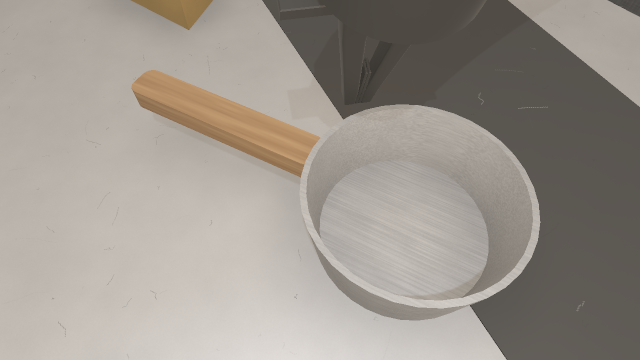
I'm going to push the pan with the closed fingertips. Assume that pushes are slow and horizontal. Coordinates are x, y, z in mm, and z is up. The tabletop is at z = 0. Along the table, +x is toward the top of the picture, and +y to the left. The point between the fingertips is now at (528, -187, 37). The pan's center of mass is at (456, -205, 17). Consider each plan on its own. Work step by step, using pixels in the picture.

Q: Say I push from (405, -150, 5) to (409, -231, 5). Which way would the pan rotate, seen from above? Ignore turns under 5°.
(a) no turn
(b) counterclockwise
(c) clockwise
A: Center of mass: (389, 209)
Path: (294, 302) to (443, 296)
Looking along the push, its line passes 48 mm right of the center of mass.
Pushing on the right turns it counterclockwise.
Answer: b

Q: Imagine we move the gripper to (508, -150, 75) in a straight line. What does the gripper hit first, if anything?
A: Path of the gripper's tip: (356, 96) to (296, 71)
Height above the table: 37 mm to 75 mm
Nothing is in the way.
Answer: Nothing

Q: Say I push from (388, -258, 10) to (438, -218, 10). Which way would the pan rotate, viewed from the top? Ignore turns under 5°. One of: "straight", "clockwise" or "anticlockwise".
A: Center of mass: (389, 209)
Path: (504, 332) to (414, 243)
The line of the push goes through the center of mass.
That leaves almost no lever to turn it.
Answer: straight

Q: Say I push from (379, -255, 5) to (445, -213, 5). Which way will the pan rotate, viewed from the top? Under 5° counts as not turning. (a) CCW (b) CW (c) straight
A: Center of mass: (389, 209)
Path: (499, 352) to (402, 234)
Looking along the push, its line passes 1 mm right of the center of mass.
That leaves almost no lever to turn it.
Answer: c

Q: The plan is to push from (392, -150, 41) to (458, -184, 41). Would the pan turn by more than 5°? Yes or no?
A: Center of mass: (389, 209)
Path: (290, 305) to (359, 184)
Looking along the push, its line passes 19 mm left of the center of mass.
Pushing on the left turns it clockwise.
Answer: Yes
